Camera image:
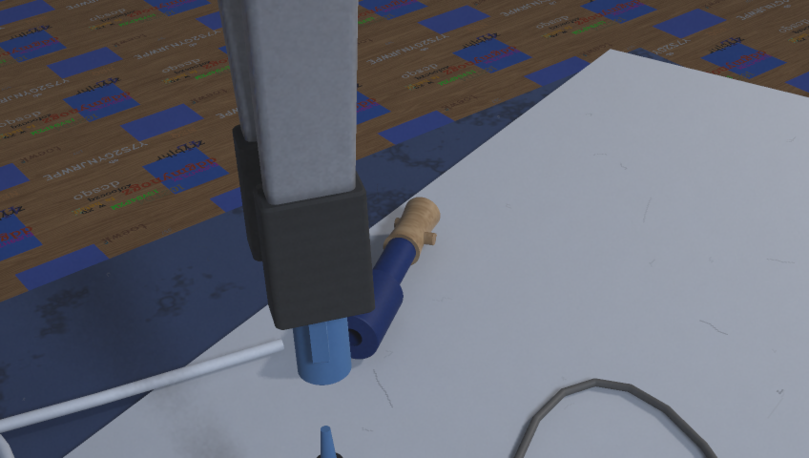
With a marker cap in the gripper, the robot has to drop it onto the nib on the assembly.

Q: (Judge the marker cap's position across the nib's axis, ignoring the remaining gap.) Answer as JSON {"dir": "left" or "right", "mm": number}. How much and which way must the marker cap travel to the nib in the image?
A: {"dir": "left", "mm": 1}
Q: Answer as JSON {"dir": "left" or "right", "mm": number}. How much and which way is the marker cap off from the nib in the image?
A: {"dir": "right", "mm": 1}
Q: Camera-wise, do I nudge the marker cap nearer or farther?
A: farther
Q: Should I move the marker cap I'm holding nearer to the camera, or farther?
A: I should move it farther.
